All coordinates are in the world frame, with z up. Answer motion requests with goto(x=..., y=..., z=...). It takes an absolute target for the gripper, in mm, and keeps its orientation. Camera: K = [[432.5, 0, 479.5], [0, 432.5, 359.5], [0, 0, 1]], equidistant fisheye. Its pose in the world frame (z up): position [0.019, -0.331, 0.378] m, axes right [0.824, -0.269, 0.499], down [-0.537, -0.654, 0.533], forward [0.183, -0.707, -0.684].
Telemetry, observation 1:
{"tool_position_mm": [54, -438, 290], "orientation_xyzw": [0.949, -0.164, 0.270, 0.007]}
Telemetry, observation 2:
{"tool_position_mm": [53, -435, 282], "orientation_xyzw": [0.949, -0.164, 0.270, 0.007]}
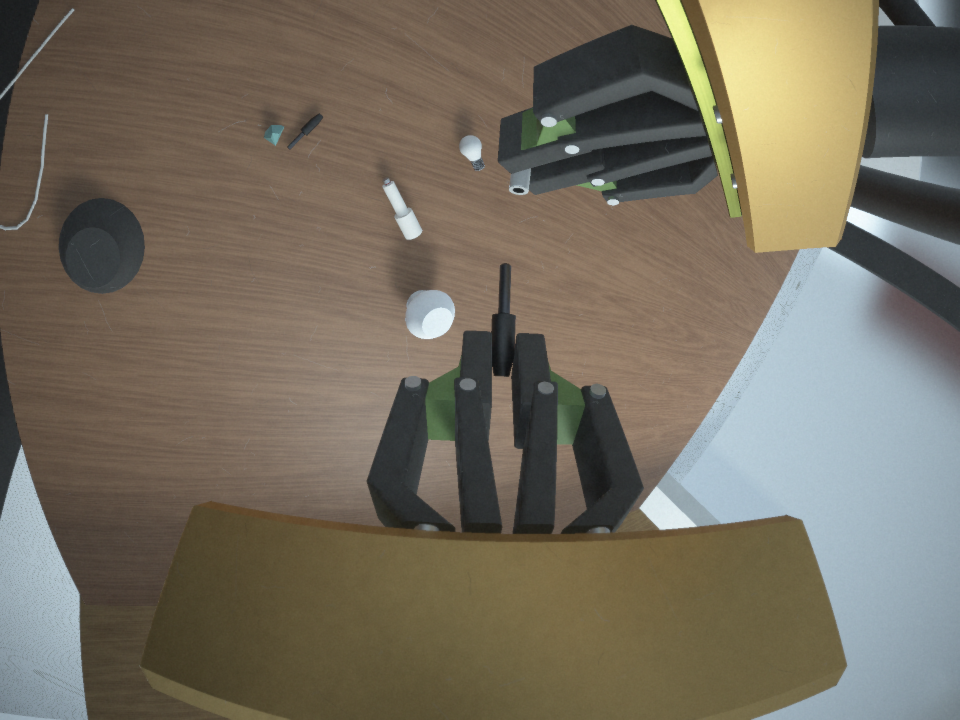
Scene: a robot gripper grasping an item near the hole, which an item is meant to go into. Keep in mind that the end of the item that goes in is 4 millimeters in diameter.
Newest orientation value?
[0.949, -0.164, 0.270, 0.007]
